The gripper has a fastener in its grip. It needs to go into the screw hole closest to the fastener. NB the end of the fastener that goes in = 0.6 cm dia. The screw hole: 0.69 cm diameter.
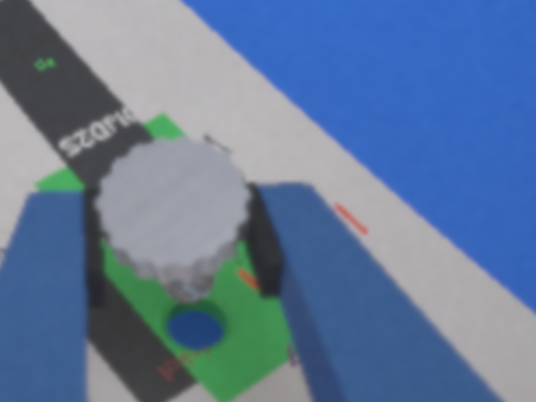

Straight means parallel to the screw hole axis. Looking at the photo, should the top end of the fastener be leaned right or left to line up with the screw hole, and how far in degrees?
Right, 7°
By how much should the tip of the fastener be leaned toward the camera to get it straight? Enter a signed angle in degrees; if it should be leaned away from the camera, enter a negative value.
7°
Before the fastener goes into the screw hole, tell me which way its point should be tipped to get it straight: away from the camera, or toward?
Toward
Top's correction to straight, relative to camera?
7° away from the camera.
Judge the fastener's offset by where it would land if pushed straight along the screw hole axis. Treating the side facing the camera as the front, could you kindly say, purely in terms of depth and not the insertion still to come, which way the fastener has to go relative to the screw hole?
Toward the front
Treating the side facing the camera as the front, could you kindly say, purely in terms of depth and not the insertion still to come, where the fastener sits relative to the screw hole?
Behind it
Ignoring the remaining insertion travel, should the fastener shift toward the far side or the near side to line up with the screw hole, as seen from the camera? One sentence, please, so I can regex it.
It should shift toward the near side.
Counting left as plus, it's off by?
1.9 mm
